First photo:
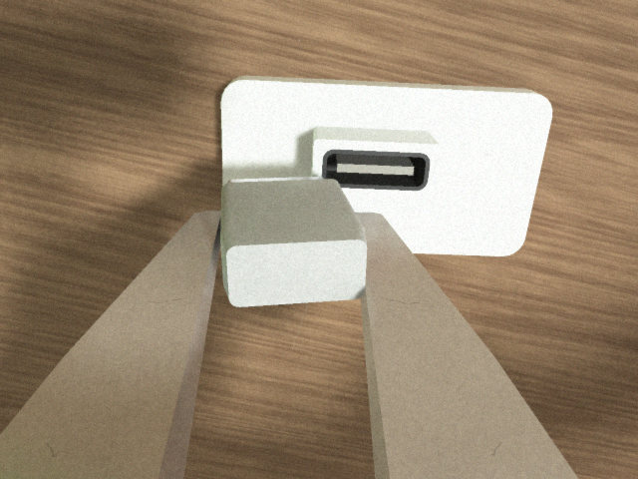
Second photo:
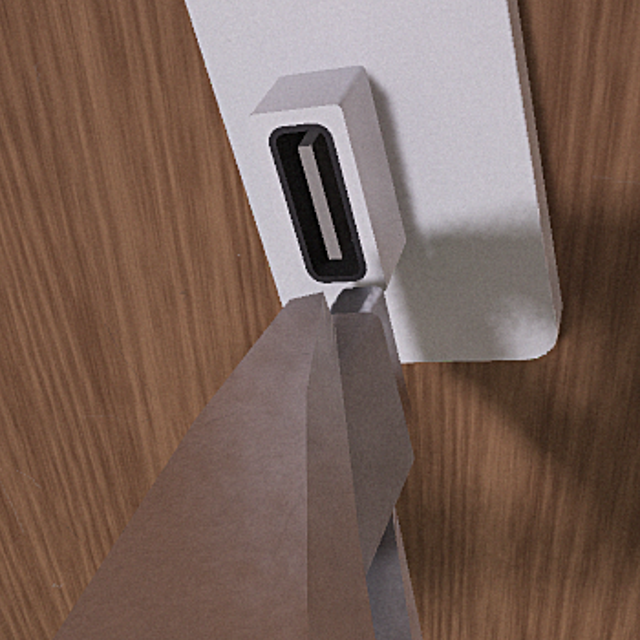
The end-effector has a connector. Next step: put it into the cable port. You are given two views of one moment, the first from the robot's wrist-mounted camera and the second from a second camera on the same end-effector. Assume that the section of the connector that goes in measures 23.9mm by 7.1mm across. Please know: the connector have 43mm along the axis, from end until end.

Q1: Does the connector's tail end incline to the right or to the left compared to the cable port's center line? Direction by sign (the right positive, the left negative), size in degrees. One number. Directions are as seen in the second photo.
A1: -4.7

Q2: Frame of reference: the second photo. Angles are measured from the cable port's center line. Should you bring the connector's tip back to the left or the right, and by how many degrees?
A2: The left, 4.7°

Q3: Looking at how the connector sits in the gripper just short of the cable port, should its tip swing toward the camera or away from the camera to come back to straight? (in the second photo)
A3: Its tip should swing 6.0° toward the camera.

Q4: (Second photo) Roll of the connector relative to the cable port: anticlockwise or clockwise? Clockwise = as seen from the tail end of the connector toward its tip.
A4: Anticlockwise

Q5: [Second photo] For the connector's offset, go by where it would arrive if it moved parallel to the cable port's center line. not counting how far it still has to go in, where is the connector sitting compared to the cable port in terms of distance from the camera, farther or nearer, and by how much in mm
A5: farther, 17 mm

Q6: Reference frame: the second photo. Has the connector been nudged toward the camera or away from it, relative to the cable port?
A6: Away from it
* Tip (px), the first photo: (277, 191)
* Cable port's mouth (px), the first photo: (375, 170)
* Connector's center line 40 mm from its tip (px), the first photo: (296, 266)
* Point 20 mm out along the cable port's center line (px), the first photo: (386, 198)
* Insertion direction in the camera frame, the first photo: [-0.02, -0.42, 0.91]
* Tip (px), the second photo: (377, 355)
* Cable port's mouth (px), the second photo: (319, 207)
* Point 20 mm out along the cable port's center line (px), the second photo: (277, 282)
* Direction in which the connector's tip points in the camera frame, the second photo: [0.32, -0.46, 0.83]
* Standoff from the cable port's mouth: 5 mm
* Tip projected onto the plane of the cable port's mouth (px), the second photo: (384, 336)
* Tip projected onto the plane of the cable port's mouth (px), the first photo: (278, 184)
